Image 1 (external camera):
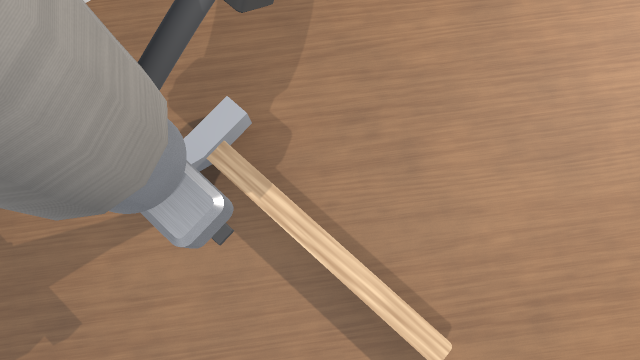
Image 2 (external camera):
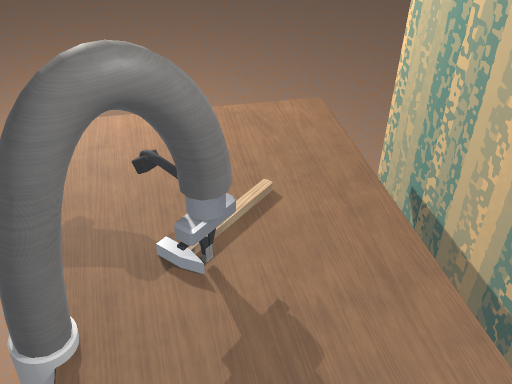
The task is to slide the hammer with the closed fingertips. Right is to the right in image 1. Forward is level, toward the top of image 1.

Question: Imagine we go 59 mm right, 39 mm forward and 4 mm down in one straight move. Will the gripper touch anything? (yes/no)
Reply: yes
